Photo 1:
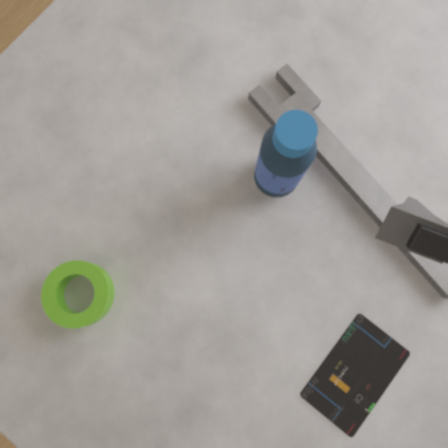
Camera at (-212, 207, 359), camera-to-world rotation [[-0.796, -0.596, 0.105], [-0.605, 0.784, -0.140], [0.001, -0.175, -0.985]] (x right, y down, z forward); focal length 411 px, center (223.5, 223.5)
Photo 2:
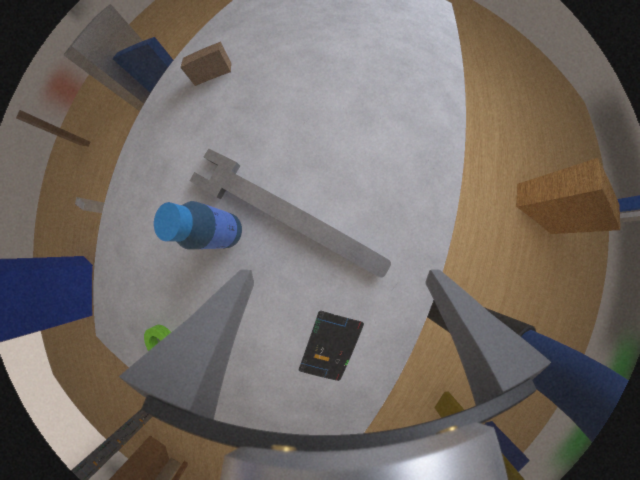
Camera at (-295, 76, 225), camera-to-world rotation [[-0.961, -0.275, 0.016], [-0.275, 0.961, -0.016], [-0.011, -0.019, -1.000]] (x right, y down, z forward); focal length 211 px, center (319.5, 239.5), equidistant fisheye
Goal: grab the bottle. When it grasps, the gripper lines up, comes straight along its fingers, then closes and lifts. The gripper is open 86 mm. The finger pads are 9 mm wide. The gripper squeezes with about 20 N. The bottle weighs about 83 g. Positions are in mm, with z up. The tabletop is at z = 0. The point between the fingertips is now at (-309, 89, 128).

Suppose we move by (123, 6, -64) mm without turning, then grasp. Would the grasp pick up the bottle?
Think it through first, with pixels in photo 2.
Open fingertips: (161, 230) and (238, 228)
Their height above the table: 64 mm
Way in: clear.
The fingers overlap it by 29 mm from their tips.
Width at the pads: 40 mm
Once gripped, the pads press on it head-on.
Weight: about 83 g
Center of mass: (205, 227)
The pads can hold that.
Answer: Yes.

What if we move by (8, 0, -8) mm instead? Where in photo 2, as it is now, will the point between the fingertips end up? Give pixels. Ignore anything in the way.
(326, 271)

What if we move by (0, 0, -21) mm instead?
(339, 272)

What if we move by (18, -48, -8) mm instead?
(333, 175)
